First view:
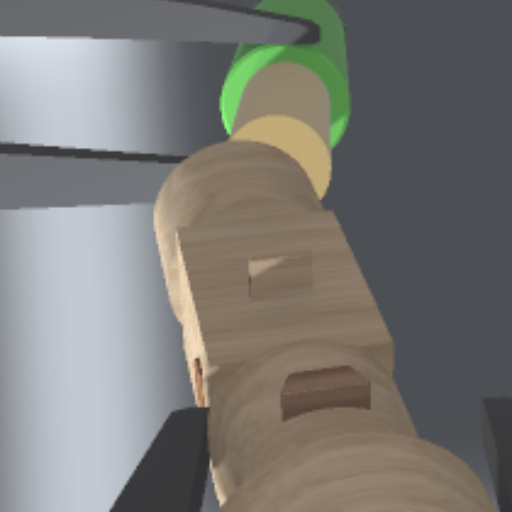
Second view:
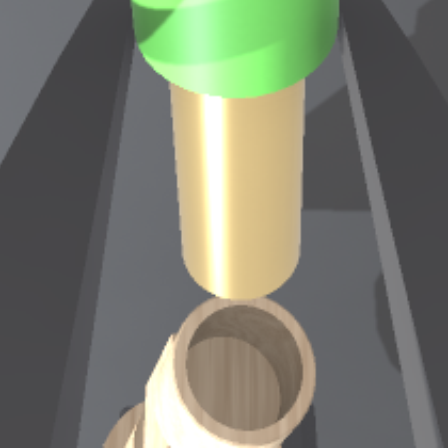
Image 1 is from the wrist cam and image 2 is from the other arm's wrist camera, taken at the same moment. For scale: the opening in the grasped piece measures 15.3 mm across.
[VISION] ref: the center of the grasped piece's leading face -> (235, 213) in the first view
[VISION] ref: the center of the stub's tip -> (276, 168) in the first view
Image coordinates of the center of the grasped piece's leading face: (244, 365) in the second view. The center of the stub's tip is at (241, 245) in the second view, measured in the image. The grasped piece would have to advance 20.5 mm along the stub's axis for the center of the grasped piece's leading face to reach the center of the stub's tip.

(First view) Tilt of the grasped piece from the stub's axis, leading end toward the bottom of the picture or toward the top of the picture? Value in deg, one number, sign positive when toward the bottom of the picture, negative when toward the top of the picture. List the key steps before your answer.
Leading end at (235, 213)
50 mm back along its center line: (325, 487)
If it were straight, that would be at (196, 388)
The difference has a component of 112.7 px toward the bottom of the picture
At about 11.07 px/mm, that's 112.7 / 11.07 = 10.2 mm
Its rear end leans asin(10.2 / 50) = 12° that way, so its leading end points toward the top of the picture
So: -12

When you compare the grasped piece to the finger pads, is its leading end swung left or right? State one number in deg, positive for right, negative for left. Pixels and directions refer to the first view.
-12

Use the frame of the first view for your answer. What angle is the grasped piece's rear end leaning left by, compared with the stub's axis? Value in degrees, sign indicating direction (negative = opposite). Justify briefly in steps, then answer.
Leading end at (235, 213)
50 mm back along its center line: (325, 487)
If it were straight, that would be at (196, 388)
The difference has a component of 125.3 px right
At about 12.14 px/mm, that's 125.3 / 12.14 = 10.3 mm
Its rear end leans asin(10.3 / 50) = 12° that way, so its leading end points left
So: -12

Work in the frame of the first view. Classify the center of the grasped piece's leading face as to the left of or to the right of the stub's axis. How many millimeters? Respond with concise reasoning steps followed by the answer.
Leading end at (235, 213), stub at (276, 168)
Gap along the axis ≈ 20.5 mm
Pushed straight on, it lands at (245, 168)
Its miss has a component of 30.8 px left
Scale that way ≈ 7.72 px/mm
Offset = 30.8 / 7.72 = 4.0 mm
So: left, 4.0 mm

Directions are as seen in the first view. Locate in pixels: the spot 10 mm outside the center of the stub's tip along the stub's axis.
(273, 189)

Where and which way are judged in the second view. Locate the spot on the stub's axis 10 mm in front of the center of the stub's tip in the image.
(242, 291)

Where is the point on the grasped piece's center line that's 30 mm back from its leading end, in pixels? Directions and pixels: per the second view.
(203, 428)

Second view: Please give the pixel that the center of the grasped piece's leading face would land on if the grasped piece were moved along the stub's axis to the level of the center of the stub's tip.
(242, 275)
